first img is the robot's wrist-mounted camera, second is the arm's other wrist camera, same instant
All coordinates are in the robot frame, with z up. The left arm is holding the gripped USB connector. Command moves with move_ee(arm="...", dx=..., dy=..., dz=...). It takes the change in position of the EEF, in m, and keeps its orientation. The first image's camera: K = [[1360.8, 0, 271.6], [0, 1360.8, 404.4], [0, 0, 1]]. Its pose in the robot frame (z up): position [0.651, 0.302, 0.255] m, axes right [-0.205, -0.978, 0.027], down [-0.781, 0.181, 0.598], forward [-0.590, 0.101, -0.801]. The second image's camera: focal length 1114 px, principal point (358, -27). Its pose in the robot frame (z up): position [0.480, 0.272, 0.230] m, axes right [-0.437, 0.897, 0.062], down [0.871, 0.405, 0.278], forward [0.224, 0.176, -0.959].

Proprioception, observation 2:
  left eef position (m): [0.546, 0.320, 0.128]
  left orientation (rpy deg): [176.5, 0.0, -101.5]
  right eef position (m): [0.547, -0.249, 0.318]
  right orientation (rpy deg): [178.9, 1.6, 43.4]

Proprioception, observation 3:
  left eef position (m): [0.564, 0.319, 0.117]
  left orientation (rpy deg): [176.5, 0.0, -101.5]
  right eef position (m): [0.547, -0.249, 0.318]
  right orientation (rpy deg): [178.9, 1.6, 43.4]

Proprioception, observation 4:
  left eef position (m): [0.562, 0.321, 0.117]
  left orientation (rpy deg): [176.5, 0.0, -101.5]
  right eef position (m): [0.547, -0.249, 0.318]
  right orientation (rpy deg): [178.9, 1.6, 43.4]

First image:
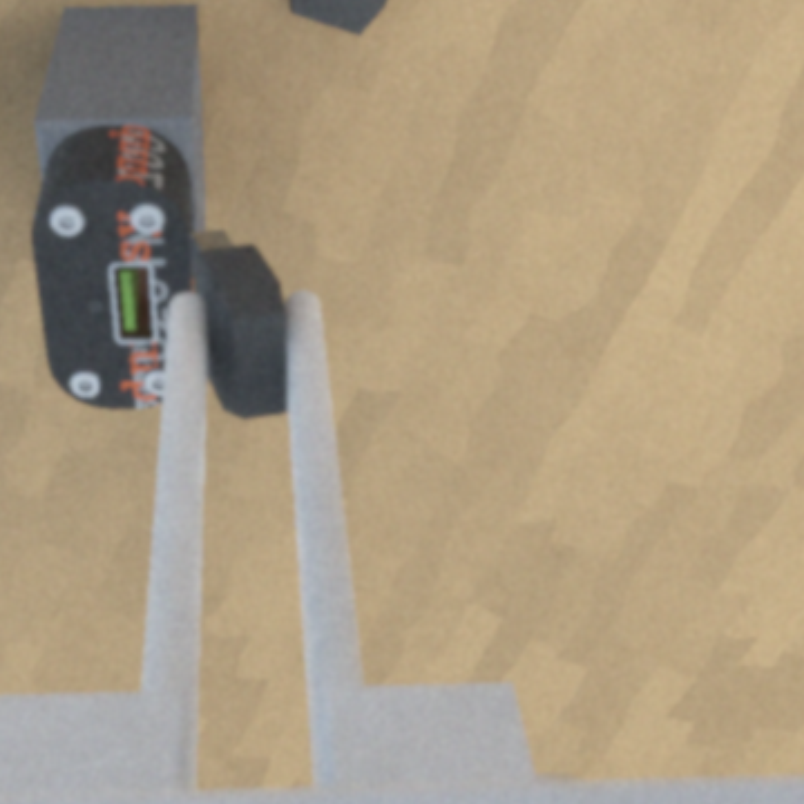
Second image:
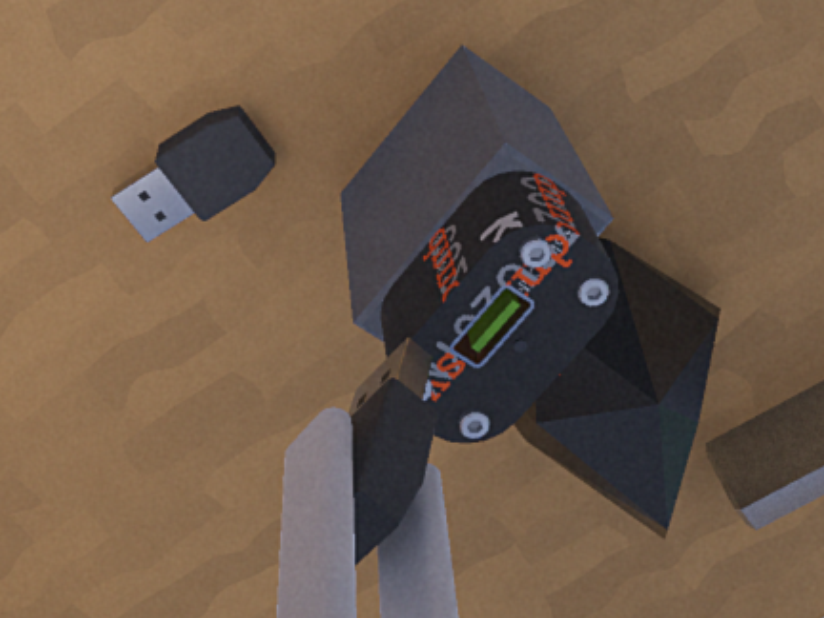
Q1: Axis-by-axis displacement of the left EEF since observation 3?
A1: [-0.002, 0.002, 0.000]
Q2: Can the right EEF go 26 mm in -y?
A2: move_ee(arm="right", dx=0.000, dy=-0.026, dz=0.000)
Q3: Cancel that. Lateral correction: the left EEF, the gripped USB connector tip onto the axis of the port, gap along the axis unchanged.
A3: move_ee(arm="left", dx=-0.008, dy=0.013, dz=0.000)
